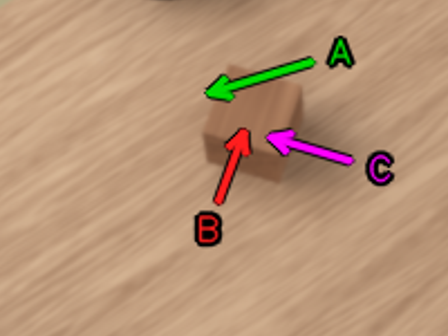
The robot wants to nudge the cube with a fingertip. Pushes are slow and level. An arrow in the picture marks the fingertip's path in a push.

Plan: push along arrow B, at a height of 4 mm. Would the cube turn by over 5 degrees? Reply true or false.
true
